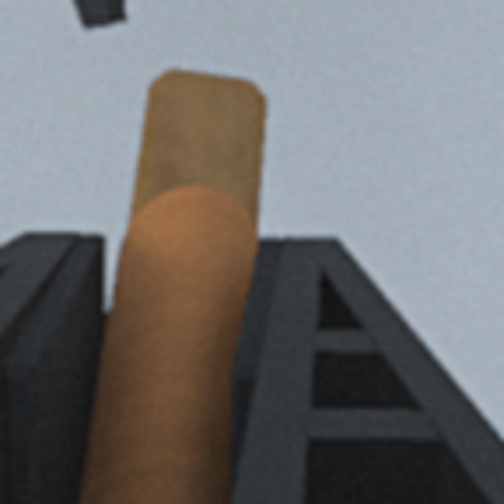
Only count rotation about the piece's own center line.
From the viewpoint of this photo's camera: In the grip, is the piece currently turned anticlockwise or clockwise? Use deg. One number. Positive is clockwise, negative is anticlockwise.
11
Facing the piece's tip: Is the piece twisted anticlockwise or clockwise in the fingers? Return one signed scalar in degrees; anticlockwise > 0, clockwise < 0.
11
